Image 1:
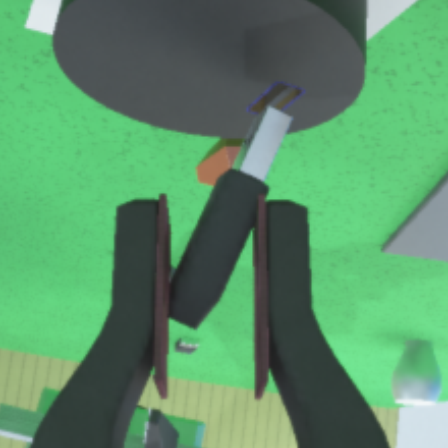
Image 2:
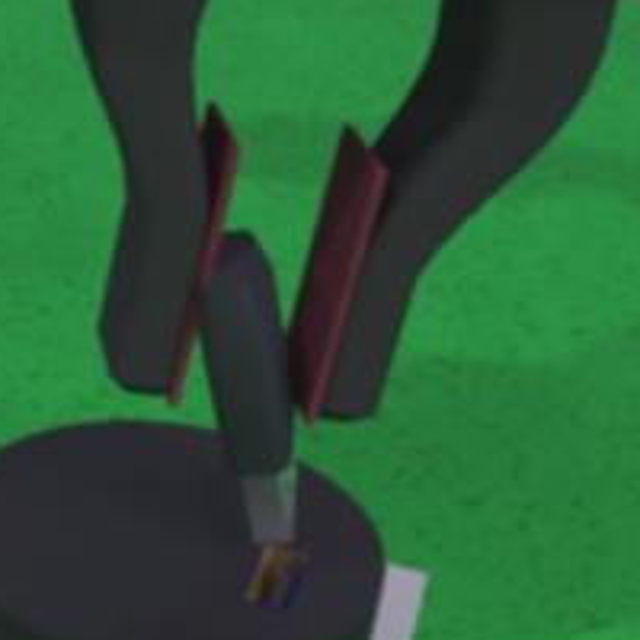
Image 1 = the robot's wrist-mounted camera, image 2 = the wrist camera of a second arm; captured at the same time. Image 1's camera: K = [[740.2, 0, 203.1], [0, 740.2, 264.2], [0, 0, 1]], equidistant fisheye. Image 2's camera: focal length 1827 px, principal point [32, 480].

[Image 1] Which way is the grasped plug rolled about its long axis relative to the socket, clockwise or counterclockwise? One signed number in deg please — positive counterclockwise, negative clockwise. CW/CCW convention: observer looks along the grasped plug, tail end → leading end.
11
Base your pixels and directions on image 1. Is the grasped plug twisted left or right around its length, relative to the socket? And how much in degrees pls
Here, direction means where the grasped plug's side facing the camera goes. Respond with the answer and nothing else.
left, 11°
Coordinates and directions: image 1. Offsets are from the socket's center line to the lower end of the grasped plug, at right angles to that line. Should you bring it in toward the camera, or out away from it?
Out away from it
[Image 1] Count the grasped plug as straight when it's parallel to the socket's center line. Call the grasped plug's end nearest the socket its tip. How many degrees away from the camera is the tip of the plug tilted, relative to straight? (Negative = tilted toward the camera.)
-11°
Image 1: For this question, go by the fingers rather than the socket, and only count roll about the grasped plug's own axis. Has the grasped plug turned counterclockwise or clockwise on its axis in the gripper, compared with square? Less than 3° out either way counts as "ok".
clockwise
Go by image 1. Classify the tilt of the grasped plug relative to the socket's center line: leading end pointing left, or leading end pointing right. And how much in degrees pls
right, 18°
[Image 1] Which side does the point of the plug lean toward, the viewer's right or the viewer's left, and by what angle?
The viewer's right, 18°
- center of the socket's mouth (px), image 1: [274, 100]
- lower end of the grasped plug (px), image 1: [273, 117]
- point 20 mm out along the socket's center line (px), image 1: [264, 204]
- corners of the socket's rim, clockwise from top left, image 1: [247, 110], [278, 81], [304, 90], [271, 117]
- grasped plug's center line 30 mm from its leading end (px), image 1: [198, 280]
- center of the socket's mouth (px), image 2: [277, 576]
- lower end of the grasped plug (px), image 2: [275, 506]
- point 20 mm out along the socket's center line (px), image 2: [304, 429]
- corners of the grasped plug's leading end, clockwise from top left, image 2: [258, 470], [296, 468], [292, 543], [253, 545]
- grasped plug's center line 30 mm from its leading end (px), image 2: [238, 314]
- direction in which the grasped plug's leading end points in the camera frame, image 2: [0.22, 0.69, 0.69]
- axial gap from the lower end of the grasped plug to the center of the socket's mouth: 6.3 mm
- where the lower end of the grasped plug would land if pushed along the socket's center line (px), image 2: [267, 549]
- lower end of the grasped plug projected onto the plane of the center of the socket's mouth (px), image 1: [276, 85]
